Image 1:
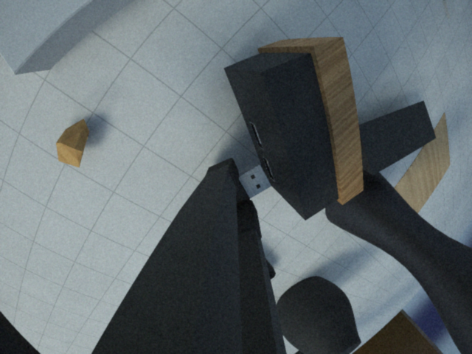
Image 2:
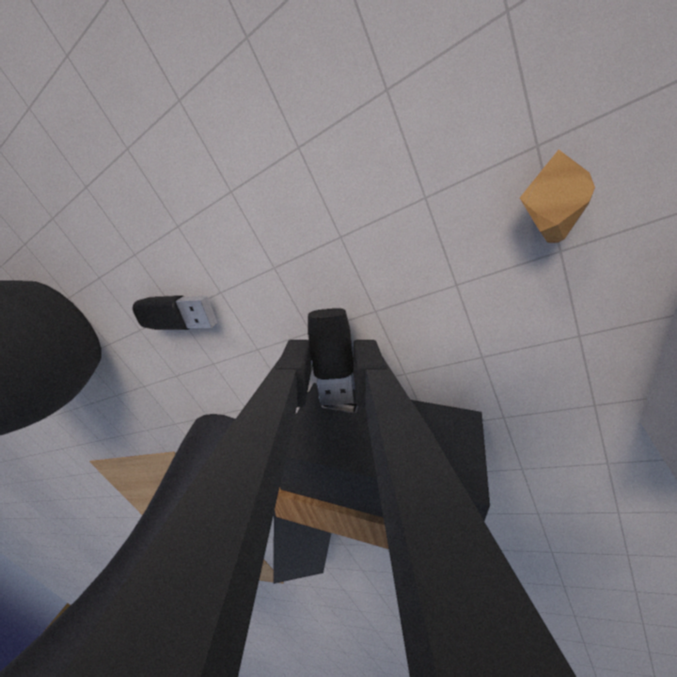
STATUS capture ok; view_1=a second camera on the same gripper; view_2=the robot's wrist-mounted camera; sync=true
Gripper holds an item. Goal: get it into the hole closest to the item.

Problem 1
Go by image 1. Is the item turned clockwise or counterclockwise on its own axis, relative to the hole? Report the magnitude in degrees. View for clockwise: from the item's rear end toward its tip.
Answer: 17° counterclockwise
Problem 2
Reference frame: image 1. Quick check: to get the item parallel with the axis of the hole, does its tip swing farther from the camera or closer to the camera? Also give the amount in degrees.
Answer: 8° farther
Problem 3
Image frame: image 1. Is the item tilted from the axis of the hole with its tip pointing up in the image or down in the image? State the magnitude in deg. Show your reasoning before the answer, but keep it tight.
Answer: Tip at (265, 174)
10 mm back along its center line: (246, 185)
If it were straight, that would be at (246, 184)
The difference has a component of 0.5 px down in the image
At about 2.15 px/mm, that's 0.5 / 2.15 = 0.2 mm
Its rear end leans asin(0.2 / 10) = 1° that way, so its tip points up in the image
Answer: 1° up
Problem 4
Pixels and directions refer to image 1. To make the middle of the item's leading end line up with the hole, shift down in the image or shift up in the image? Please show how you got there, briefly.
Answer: Tip at (265, 174), hole at (268, 169)
Gap along the axis ≈ 2.8 mm
Pushed straight in, it lands at (270, 171)
Its miss has a component of 2.8 px down in the image
Scale that way ≈ 2.12 px/mm
Offset = 2.8 / 2.12 = 1.3 mm
Answer: Up
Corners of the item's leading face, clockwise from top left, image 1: (258, 162), (260, 164), (272, 186), (269, 183)
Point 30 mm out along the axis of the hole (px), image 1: (212, 199)
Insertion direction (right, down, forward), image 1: [0.87, -0.48, 0.11]
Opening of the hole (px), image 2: (340, 405)
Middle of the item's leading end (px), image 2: (337, 401)
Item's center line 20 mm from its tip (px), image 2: (331, 352)
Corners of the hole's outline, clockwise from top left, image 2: (326, 398), (357, 403), (354, 412), (322, 406)
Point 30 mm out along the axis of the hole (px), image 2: (337, 335)
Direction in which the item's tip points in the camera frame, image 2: [0.10, 0.91, 0.41]
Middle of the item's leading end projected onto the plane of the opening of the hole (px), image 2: (337, 407)
